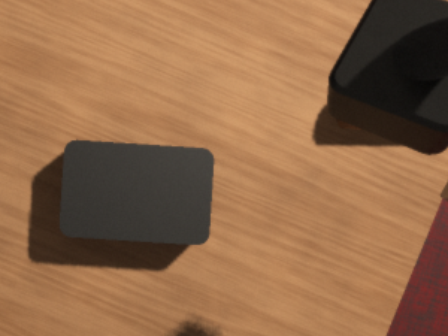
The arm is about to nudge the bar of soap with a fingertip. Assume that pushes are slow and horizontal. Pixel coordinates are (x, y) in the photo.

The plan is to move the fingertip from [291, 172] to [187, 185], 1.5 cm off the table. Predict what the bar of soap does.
It slides along with almost no turn.
